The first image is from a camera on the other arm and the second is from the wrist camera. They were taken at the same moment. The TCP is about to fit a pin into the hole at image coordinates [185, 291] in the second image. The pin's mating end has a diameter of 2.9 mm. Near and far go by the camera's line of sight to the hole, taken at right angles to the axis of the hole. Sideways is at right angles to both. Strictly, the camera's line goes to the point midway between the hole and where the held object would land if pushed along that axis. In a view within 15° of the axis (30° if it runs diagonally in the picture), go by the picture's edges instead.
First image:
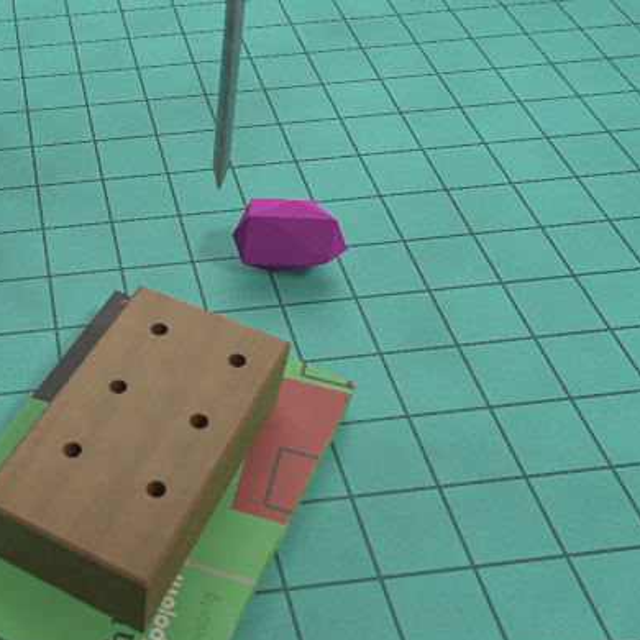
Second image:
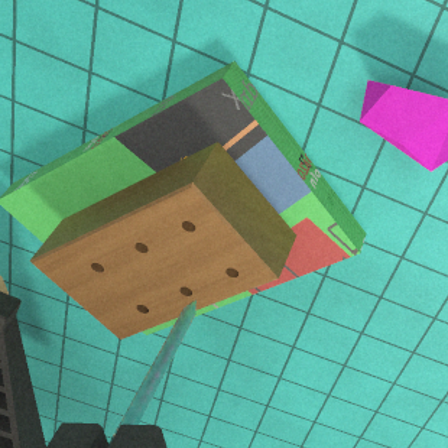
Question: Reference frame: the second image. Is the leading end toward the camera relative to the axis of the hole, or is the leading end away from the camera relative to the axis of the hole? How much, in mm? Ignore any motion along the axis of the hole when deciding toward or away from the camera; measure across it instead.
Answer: Toward, 30 mm
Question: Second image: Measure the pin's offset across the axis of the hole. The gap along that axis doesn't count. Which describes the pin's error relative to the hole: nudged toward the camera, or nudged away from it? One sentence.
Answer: It's nudged toward the camera.
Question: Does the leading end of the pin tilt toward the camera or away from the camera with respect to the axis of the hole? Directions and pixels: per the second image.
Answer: Away
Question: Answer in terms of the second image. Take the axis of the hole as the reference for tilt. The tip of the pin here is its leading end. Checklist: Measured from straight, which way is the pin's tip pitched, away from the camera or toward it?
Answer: The tip is pitched 9° away from the camera.
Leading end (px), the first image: (218, 189)
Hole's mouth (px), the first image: (199, 421)
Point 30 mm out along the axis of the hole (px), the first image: (215, 299)
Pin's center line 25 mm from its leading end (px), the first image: (232, 38)
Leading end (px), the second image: (195, 300)
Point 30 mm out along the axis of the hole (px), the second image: (140, 376)
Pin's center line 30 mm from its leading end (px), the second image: (144, 395)
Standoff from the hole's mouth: 27 mm
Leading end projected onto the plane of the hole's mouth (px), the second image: (234, 224)
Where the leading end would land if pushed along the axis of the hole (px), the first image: (204, 301)
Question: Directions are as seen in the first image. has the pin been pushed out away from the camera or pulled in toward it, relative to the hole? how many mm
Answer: pushed out away from the camera, 30 mm
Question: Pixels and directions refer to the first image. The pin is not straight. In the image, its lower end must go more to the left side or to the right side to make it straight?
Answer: left
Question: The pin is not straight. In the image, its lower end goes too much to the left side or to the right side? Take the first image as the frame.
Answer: right
